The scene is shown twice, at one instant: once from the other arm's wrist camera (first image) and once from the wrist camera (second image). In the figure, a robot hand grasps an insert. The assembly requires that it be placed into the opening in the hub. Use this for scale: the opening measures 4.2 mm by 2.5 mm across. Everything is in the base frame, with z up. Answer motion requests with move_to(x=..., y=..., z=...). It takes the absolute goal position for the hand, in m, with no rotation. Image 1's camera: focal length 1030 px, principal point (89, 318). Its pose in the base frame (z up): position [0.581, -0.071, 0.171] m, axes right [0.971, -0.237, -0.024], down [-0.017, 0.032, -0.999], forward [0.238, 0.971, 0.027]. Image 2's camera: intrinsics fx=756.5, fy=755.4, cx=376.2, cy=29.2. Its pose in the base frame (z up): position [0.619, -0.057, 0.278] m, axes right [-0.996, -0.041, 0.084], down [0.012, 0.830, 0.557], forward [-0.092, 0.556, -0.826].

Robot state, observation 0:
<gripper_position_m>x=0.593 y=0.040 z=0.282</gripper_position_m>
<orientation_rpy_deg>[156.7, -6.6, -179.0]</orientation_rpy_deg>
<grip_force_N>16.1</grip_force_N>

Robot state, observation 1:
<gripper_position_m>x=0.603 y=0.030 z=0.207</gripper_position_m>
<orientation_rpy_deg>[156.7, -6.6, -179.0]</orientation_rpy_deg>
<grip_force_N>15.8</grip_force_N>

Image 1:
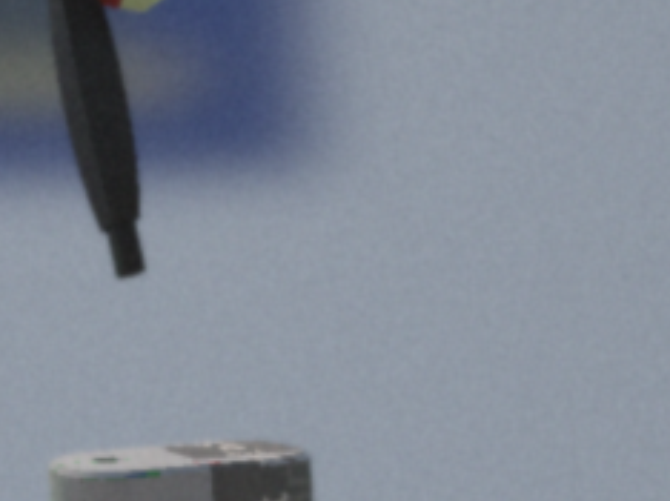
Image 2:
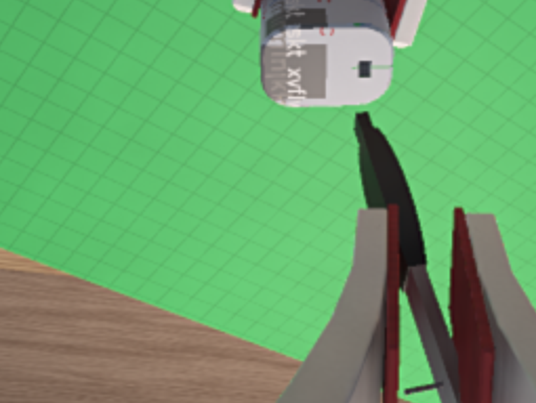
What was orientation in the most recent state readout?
[156.7, -6.6, -179.0]

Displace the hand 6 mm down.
move_to(x=0.603, y=0.030, z=0.201)
